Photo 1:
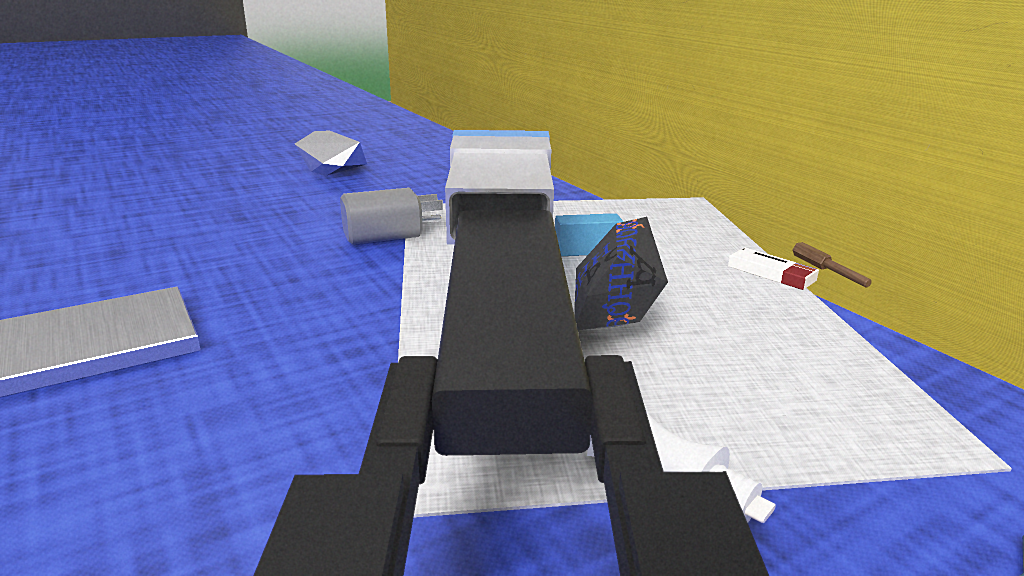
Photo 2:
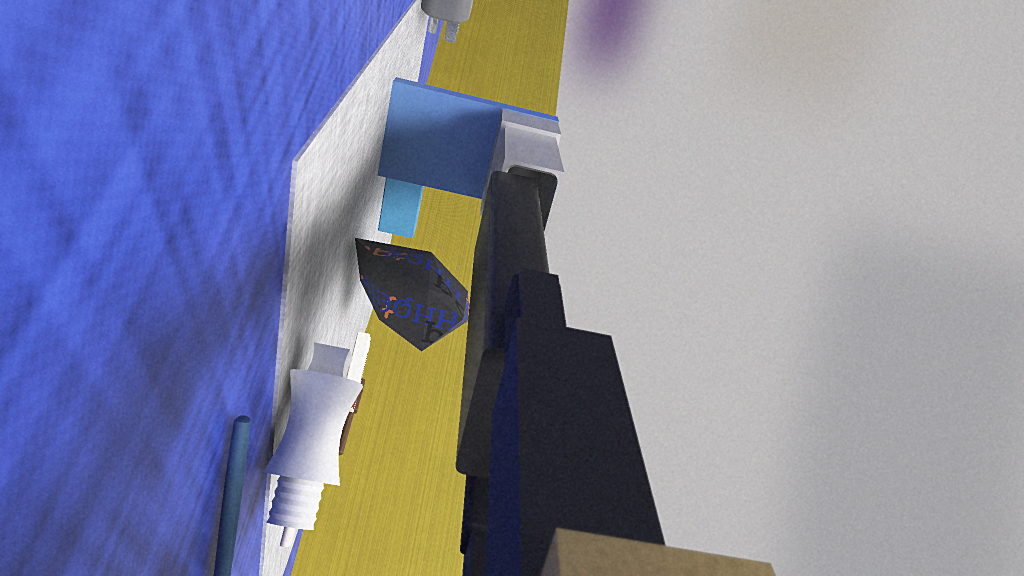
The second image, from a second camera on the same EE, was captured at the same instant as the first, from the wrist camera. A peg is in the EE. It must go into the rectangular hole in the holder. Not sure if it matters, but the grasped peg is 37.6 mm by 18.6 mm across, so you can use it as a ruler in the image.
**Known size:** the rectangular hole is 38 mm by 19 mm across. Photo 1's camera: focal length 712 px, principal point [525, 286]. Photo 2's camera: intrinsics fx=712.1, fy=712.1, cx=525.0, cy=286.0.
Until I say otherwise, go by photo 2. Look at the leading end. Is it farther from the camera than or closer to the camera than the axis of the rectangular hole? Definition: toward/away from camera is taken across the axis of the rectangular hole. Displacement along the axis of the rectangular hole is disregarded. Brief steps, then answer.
Photo 2: leading end at [505, 218], rectangular hole at [521, 215]
Photo 1: leading end at [505, 232], rectangular hole at [499, 217]
Let g be the gap along the axis, d the offset away from photo 2's camera, and s the offset to the right in photo 2
s ≈ -6.6 mm
In photo 2 it looks 0.7 mm out along the axis: 0.34 g + 0.94 d + 0.03 s = 0.7
In photo 1 it looks 6.0 mm out along the axis: 0.34 g - 0.25 d - 0.91 s = 6.0
Solving: g = 0.5 mm, d = 0.8 mm
Final answer: farther
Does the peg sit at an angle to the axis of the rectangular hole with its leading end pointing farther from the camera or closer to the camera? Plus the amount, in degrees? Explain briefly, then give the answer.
Leading end at [505, 218]
50 mm back along its center line: [505, 272]
If it were straight, that would be at [504, 270]
The difference has a component of 2.0 px farther from the camera
At about 2.7 px/mm, that's 2.0 / 2.7 = 0.7 mm
Its back end leans asin(0.7 / 50) = 1° that way, so its leading end points closer to the camera
Final answer: 1° closer
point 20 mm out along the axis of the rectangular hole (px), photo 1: [499, 235]
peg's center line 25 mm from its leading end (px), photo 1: [506, 255]
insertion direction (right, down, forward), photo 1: [-0.02, -0.42, 0.90]
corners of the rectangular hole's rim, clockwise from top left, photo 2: [509, 165], [556, 176], [533, 263], [488, 253]
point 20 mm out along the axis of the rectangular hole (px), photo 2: [522, 234]
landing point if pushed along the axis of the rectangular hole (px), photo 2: [505, 218]
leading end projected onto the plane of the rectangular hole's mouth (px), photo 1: [505, 231]
